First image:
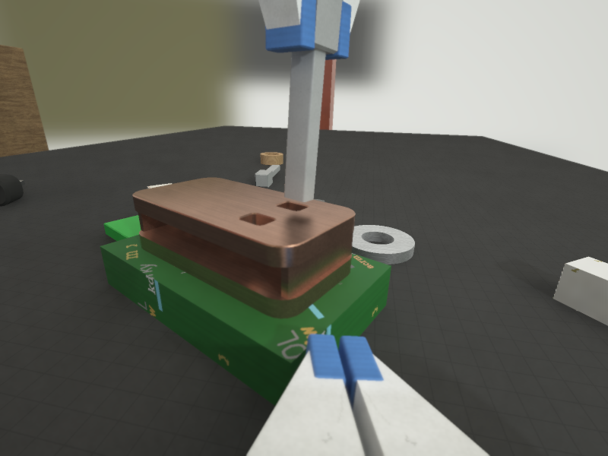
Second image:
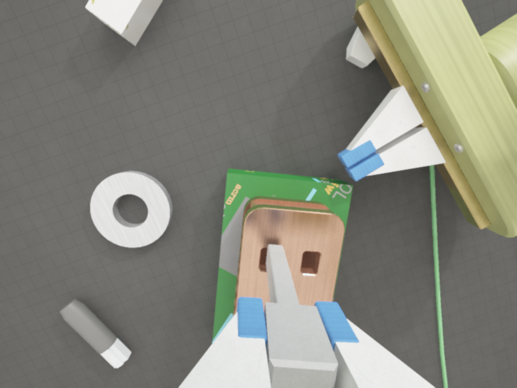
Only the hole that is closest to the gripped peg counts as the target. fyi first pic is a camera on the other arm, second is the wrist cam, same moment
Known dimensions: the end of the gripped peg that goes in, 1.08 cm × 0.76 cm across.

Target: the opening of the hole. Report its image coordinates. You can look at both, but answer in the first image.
(292, 205)
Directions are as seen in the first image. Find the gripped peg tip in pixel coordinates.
(298, 198)
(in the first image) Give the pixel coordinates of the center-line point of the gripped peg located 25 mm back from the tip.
(302, 136)
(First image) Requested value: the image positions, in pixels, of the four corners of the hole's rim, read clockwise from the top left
(274, 205), (287, 200), (309, 206), (296, 211)
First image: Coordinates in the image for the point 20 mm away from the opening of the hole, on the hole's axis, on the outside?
(292, 160)
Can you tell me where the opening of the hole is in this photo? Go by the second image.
(269, 260)
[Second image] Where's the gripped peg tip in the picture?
(274, 255)
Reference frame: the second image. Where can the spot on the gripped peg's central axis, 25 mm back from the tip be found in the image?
(278, 279)
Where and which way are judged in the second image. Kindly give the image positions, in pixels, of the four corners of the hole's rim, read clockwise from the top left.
(261, 248), (279, 249), (276, 272), (258, 270)
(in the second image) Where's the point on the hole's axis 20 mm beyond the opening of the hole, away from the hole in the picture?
(273, 279)
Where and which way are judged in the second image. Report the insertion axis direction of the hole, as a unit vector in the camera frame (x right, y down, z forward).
[-0.06, -0.20, 0.98]
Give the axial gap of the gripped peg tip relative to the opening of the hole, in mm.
4.8
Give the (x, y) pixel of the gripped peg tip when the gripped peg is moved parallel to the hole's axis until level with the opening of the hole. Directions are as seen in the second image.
(273, 251)
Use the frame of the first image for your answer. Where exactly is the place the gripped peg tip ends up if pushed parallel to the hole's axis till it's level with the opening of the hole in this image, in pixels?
(298, 208)
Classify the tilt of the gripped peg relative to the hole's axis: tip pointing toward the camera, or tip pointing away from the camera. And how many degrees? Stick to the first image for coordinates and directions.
1° toward
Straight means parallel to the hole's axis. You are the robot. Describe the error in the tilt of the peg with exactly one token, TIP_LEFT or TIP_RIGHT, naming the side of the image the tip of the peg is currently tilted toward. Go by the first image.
TIP_LEFT
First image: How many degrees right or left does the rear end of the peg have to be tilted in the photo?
3° left.
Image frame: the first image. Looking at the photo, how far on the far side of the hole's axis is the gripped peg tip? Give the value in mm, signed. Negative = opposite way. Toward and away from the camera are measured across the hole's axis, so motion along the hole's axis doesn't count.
-4.3
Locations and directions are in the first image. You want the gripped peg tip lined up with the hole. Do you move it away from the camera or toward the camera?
away
